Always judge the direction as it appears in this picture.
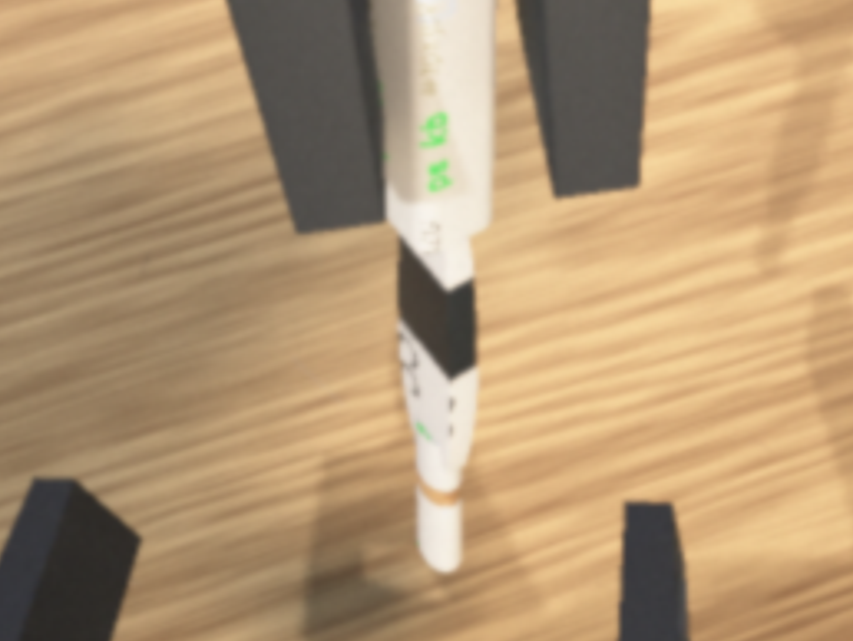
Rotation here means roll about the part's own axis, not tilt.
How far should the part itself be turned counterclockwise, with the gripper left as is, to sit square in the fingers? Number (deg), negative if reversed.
-29
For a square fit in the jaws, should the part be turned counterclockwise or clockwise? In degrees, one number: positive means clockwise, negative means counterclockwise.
29
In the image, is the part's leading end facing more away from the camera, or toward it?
away
